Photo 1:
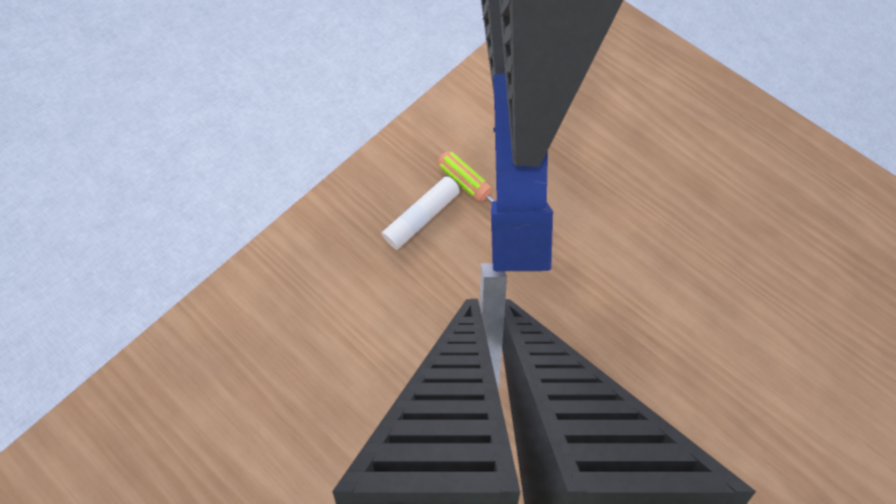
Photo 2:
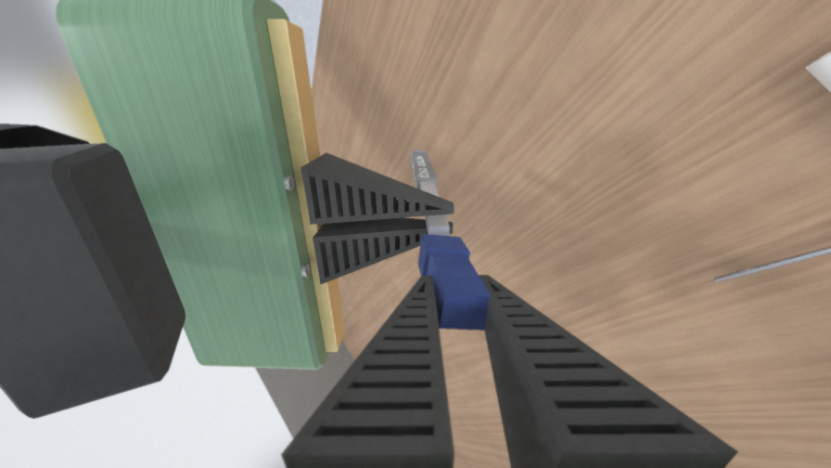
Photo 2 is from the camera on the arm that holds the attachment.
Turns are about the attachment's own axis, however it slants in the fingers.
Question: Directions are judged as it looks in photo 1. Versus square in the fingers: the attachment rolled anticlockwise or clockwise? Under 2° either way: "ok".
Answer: clockwise

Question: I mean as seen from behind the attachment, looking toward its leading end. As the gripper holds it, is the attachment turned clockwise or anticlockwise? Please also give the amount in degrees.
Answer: clockwise, 8°

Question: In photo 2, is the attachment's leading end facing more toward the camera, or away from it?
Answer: away

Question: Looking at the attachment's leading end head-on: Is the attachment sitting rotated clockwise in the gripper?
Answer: no
